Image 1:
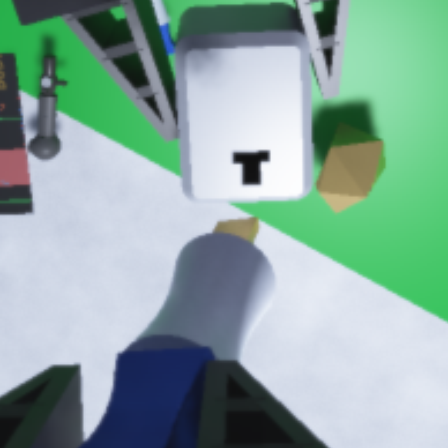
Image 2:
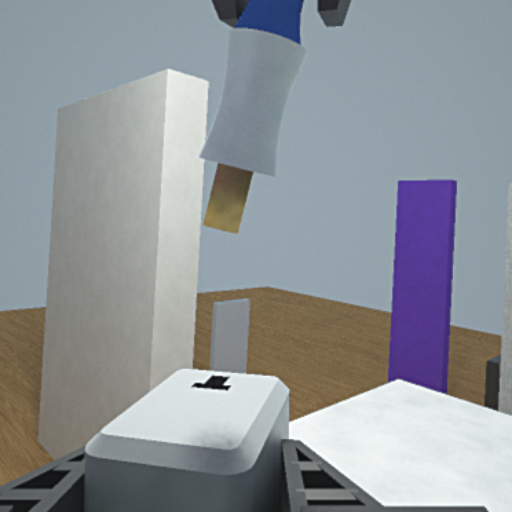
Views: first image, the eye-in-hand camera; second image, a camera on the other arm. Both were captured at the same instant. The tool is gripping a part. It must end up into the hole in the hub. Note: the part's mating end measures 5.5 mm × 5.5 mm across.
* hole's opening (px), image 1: x=251, y=168
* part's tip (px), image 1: x=243, y=237
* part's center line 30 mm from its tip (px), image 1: x=172, y=395
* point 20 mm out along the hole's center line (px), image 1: x=257, y=235
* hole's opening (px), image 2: x=215, y=382
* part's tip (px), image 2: x=222, y=228
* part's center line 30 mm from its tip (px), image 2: x=268, y=40
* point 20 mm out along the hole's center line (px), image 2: x=215, y=261
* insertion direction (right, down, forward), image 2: [0.00, 1.00, -0.02]
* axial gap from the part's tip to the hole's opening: 25.7 mm
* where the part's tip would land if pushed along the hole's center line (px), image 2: x=221, y=390
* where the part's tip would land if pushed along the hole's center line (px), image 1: x=237, y=150

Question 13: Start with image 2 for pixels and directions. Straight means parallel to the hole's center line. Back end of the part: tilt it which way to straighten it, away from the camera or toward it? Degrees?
Away from the camera, 7°

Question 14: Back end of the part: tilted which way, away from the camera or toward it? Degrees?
Toward the camera, 7°

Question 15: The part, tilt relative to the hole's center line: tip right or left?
left

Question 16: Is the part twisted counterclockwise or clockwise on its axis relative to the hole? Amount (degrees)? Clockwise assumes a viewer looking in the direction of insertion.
counterclockwise, 12°

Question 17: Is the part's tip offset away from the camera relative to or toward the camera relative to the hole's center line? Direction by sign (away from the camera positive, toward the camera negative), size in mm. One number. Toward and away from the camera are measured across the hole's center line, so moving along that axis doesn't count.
-3.8

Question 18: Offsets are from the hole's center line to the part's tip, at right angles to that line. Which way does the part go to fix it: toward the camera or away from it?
Away from the camera, 3.8 mm.

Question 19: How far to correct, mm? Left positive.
1.0 mm

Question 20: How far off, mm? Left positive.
-1.0 mm
